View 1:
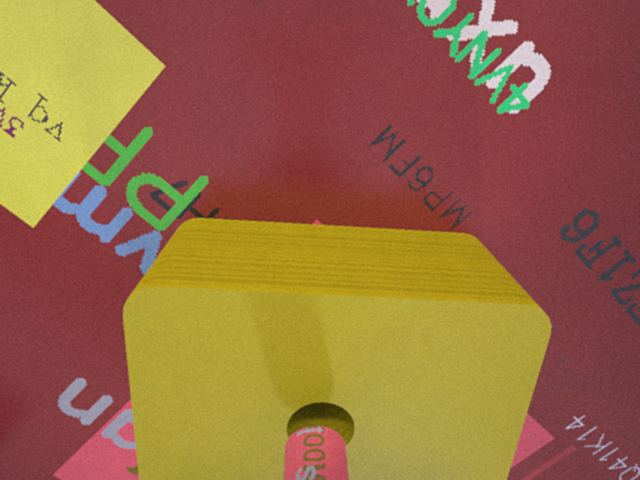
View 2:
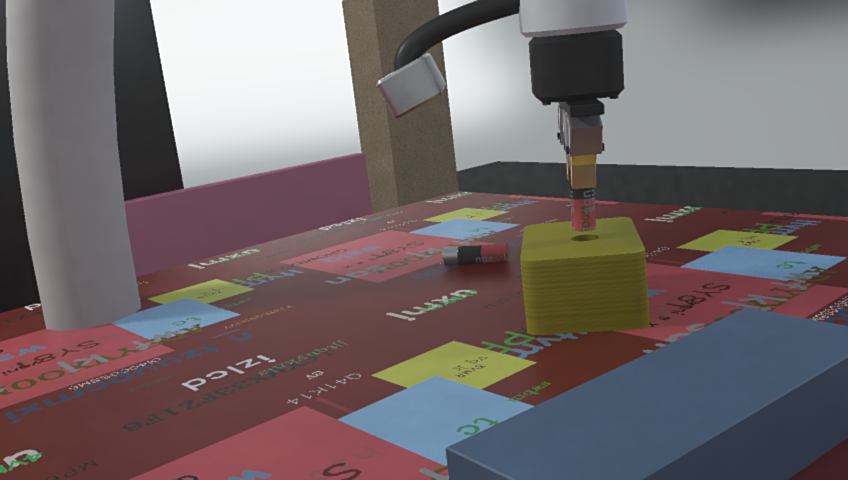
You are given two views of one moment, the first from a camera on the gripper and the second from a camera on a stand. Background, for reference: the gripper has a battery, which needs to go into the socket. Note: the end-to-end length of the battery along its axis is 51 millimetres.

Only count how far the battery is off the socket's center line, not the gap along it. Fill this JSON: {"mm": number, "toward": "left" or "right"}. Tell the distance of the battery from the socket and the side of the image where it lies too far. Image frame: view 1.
{"mm": 1, "toward": "left"}
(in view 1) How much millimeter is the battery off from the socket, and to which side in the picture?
1 mm to the left
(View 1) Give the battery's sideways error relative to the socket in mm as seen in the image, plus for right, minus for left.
-1 mm
